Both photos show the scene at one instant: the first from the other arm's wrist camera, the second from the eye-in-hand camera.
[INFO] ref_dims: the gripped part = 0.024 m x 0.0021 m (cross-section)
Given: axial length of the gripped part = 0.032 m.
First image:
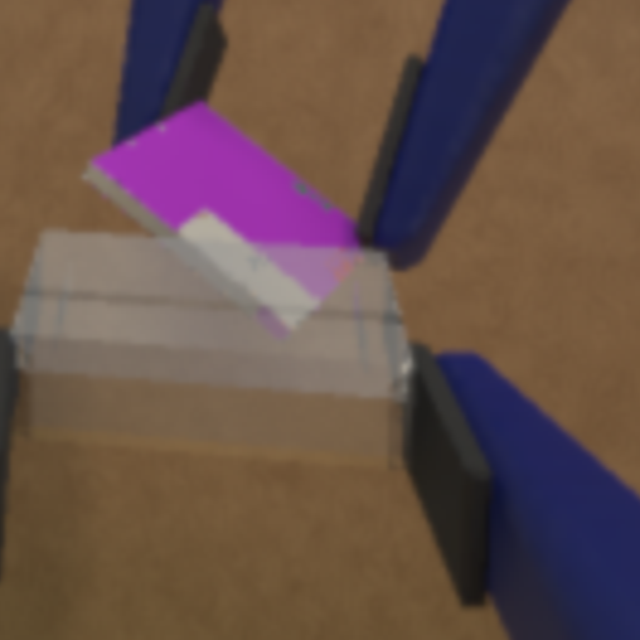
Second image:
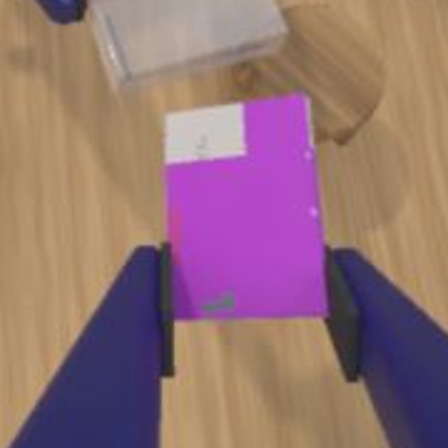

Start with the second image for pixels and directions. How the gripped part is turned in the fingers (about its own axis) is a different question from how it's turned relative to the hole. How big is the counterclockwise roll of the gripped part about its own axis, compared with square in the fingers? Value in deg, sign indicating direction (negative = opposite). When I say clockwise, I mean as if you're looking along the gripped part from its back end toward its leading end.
24

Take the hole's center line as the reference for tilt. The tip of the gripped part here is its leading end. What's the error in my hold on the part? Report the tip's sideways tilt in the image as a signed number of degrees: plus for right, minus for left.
19°

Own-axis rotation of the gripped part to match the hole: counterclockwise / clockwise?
Clockwise

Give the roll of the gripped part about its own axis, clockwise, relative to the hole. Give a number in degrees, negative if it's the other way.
-32

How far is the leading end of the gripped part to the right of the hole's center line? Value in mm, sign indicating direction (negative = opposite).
2.3

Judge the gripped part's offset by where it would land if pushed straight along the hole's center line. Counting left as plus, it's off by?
-2.3 mm

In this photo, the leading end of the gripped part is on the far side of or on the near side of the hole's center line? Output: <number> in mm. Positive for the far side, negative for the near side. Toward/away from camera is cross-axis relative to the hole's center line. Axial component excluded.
0.7

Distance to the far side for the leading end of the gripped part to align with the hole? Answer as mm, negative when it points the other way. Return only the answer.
-0.7
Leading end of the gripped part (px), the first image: [184, 250]
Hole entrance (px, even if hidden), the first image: [209, 285]
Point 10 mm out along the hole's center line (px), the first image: [210, 246]
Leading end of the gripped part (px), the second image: [234, 105]
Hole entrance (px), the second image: [201, 64]
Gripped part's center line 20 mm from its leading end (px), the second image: [242, 233]
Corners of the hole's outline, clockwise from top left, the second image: [132, 79], [272, 41], [268, 49], [130, 87]
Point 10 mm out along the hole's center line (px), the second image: [224, 119]
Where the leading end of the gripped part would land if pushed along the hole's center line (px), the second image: [215, 60]
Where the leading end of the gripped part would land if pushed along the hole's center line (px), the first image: [182, 283]

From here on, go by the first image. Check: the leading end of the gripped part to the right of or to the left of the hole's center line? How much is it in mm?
2.4 mm left

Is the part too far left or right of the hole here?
left
